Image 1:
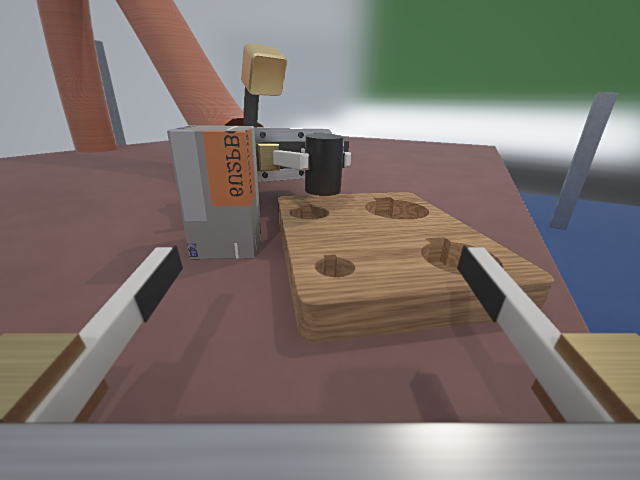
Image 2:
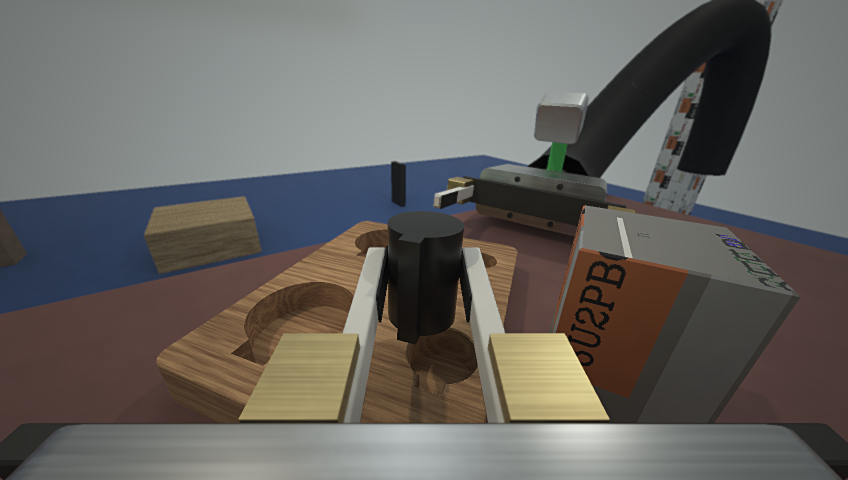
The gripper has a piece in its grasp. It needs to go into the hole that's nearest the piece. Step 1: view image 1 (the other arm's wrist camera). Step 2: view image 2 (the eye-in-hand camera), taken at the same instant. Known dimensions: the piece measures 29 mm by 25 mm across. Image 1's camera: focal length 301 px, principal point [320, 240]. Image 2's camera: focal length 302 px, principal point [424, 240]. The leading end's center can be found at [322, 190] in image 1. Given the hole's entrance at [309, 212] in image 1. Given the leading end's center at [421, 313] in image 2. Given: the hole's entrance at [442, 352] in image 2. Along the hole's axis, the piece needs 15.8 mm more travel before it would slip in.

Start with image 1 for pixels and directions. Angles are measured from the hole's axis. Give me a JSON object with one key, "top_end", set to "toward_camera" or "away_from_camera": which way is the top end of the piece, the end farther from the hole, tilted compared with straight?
{"top_end": "toward_camera"}
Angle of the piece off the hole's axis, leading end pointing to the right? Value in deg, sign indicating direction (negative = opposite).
0
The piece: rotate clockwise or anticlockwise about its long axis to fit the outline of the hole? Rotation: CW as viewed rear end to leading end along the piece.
clockwise
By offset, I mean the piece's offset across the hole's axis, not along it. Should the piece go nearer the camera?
Yes
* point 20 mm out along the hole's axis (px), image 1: [309, 184]
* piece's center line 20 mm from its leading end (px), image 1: [323, 161]
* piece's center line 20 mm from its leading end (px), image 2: [423, 265]
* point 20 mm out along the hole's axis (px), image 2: [445, 310]
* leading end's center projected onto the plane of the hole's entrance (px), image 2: [420, 344]
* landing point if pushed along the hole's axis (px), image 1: [322, 211]
